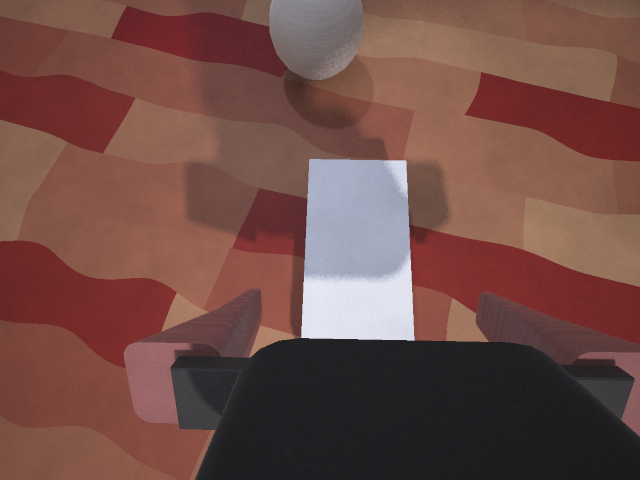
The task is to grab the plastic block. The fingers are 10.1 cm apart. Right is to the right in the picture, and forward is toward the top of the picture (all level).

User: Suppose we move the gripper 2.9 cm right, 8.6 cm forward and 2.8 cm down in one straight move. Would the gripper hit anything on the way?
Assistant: Yes
